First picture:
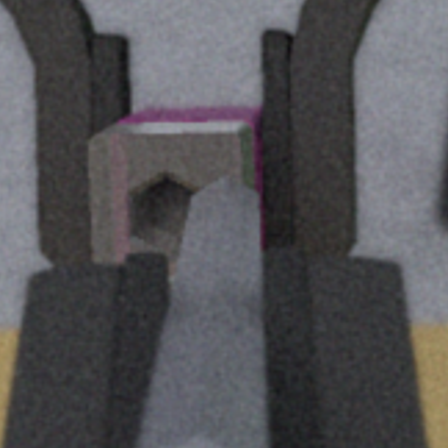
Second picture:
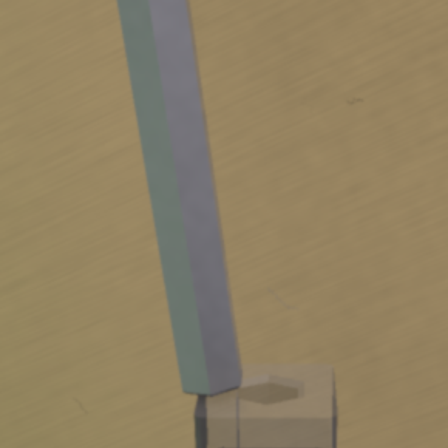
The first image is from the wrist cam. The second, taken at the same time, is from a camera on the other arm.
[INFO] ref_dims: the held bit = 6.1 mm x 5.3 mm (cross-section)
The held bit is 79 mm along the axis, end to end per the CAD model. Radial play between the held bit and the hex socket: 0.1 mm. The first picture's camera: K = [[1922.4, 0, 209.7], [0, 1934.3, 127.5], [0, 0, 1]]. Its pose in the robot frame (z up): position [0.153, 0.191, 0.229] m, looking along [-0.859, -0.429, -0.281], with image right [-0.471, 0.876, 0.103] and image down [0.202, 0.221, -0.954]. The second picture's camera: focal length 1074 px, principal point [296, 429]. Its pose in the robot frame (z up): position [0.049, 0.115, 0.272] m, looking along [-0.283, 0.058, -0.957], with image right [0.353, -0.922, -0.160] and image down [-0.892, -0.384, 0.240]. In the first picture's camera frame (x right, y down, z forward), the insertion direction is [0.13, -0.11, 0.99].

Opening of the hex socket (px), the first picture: [166, 216]
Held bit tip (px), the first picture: [226, 212]
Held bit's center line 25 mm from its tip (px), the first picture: [221, 268]
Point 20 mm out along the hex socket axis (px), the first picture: [121, 260]
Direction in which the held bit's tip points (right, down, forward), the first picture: [0.02, -0.10, 0.99]
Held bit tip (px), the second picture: [213, 386]
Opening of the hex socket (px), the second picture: [267, 389]
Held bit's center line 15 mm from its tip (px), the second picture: [188, 221]
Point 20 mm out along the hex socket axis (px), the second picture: [264, 164]
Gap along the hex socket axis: 0.4 mm
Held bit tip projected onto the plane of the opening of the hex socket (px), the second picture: [213, 390]
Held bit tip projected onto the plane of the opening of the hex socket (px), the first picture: [226, 212]

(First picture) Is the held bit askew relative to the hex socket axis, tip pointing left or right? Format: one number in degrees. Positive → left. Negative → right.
7

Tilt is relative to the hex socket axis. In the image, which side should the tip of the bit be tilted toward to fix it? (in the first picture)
Right

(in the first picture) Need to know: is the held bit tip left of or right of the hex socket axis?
Right

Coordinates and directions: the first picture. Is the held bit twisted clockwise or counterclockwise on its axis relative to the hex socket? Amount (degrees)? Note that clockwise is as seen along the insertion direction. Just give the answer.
0°

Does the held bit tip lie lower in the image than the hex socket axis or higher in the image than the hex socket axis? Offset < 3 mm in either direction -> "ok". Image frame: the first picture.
ok
